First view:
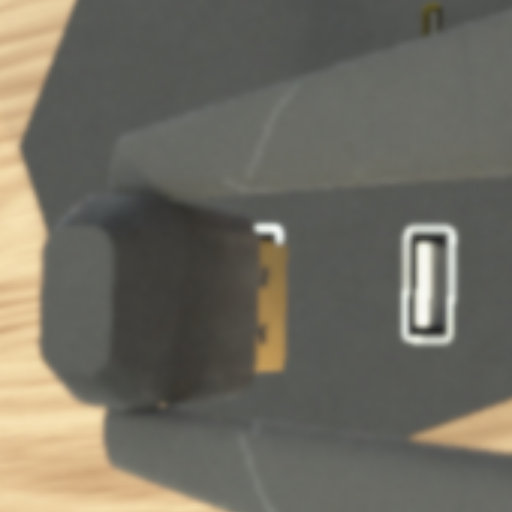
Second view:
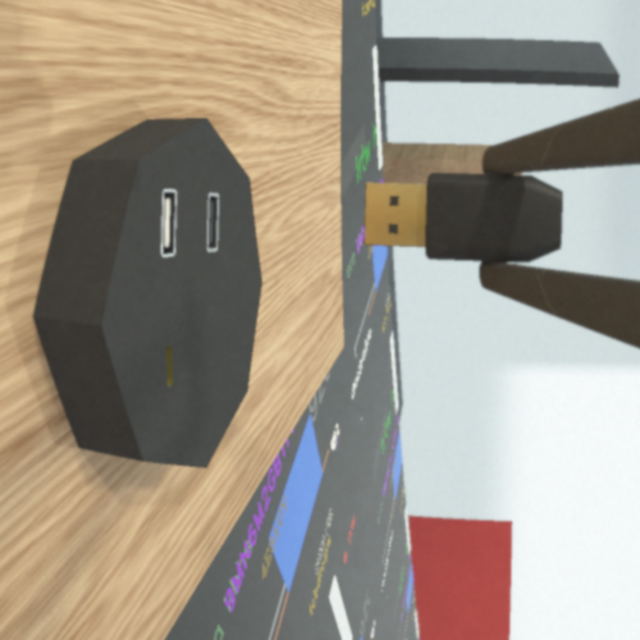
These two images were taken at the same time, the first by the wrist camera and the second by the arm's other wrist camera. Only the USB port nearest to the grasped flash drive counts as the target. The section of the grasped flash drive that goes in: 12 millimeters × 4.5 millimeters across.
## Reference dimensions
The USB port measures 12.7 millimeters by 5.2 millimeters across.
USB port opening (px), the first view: x=428, y=284
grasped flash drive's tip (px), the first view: x=264, y=305
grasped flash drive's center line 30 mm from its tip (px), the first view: x=121, y=301
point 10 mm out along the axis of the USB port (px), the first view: x=404, y=282
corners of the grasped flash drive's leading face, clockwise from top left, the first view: x=244, y=242, x=288, y=243, x=284, y=369, x=240, y=367
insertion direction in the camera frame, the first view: [0.51, 0.02, 0.86]
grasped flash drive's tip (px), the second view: x=366, y=214
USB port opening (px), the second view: x=168, y=222
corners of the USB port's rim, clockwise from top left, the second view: x=163, y=191, x=175, y=191, x=174, y=253, x=162, y=254
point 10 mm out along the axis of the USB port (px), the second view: x=212, y=224
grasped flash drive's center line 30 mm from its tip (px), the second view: x=522, y=218
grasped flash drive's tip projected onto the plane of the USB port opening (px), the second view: x=179, y=207
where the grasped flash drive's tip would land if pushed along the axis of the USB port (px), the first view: x=390, y=309

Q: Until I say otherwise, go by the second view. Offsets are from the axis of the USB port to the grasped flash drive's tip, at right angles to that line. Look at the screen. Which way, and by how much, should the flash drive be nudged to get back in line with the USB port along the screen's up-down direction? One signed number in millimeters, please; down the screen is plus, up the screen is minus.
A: +3 mm

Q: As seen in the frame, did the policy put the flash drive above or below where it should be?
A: Above

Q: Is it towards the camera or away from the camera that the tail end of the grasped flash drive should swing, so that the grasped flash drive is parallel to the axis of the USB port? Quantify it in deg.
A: 0°

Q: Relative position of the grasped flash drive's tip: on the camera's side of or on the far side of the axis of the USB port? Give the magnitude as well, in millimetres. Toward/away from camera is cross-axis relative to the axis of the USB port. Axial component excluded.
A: far side, 5 mm

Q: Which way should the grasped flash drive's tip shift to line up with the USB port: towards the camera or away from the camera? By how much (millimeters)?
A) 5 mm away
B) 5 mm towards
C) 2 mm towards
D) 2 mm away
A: B
